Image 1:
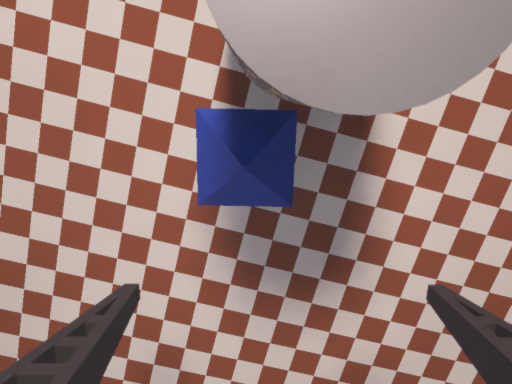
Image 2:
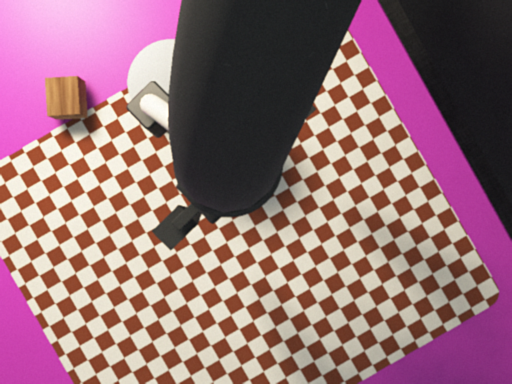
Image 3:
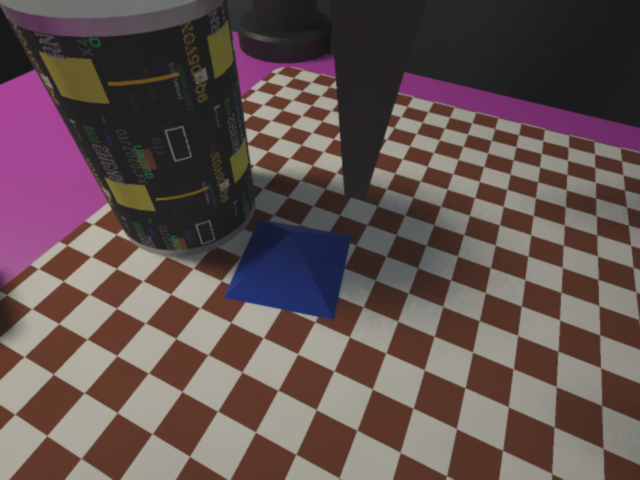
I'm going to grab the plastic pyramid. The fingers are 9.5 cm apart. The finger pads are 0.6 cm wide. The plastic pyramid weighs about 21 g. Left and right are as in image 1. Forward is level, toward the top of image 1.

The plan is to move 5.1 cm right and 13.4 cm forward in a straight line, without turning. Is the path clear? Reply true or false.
false
